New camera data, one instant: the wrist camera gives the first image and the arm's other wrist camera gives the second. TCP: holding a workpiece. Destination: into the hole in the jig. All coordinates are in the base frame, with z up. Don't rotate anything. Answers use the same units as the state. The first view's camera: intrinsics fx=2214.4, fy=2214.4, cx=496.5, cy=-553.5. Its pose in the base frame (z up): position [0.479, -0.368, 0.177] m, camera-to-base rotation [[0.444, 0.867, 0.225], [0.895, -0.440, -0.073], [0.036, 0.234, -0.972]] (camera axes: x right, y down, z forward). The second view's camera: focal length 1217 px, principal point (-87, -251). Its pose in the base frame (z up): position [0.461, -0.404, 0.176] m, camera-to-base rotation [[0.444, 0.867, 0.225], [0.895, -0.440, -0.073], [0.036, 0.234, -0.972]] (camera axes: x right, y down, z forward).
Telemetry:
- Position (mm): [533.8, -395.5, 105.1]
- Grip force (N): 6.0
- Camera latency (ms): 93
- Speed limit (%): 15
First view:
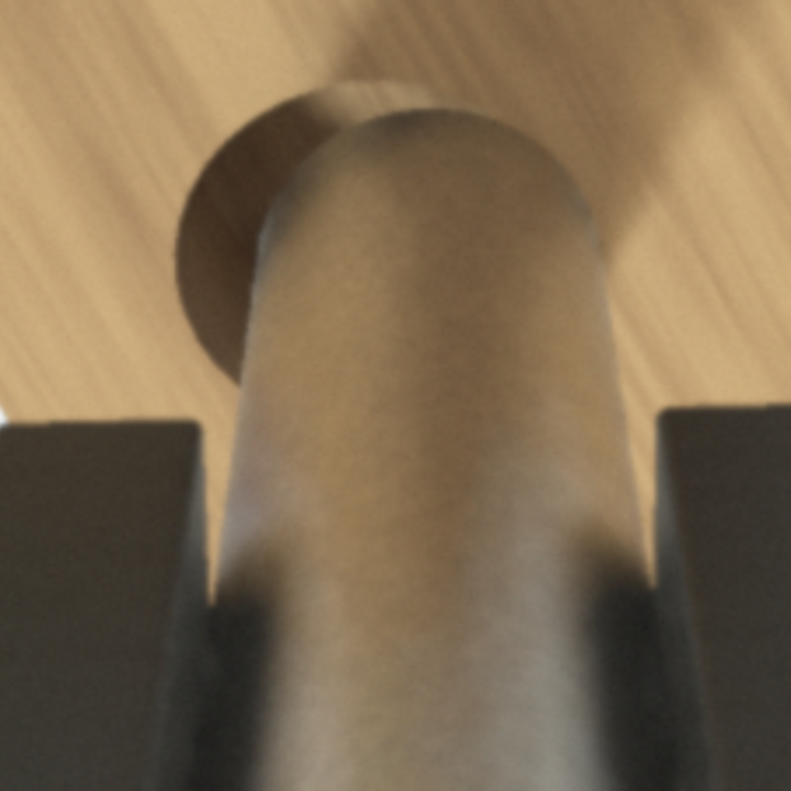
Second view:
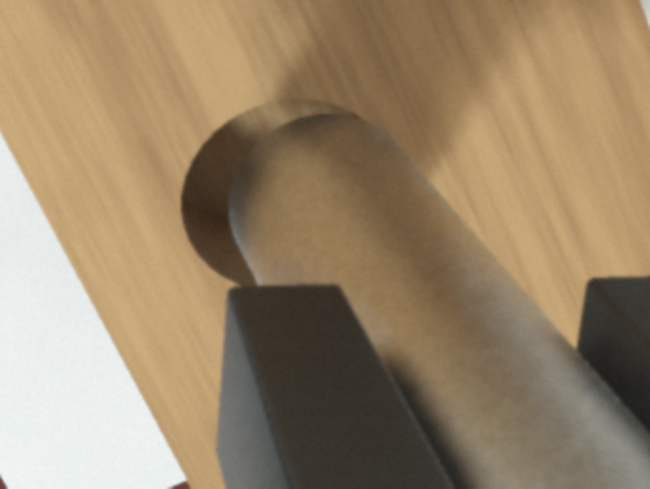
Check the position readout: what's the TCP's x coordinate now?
533.8 mm

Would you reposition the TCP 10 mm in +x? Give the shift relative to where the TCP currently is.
[10.0, 0.0, 0.0]

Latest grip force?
6.0 N

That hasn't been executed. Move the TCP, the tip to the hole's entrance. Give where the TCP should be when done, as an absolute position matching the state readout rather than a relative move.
[532.5, -398.0, 104.4]
